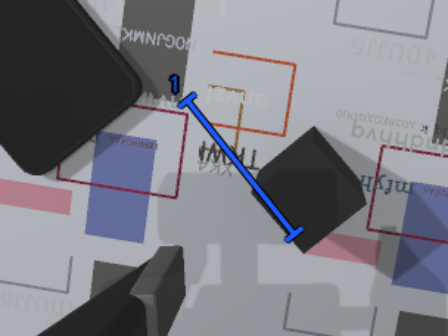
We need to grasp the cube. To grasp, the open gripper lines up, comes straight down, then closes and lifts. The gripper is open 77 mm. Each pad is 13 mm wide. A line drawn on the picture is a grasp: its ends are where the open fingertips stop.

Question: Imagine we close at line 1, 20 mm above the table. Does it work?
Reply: No.
